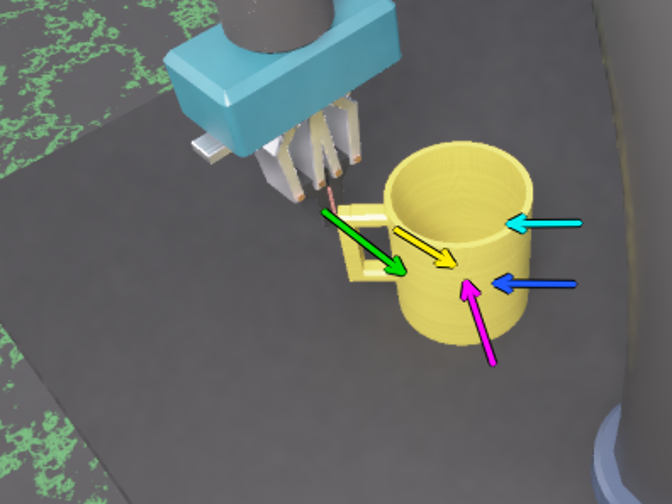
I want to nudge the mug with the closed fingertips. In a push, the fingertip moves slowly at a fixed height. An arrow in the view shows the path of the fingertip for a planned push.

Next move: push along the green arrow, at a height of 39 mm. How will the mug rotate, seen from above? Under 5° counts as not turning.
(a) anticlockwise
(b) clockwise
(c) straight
a
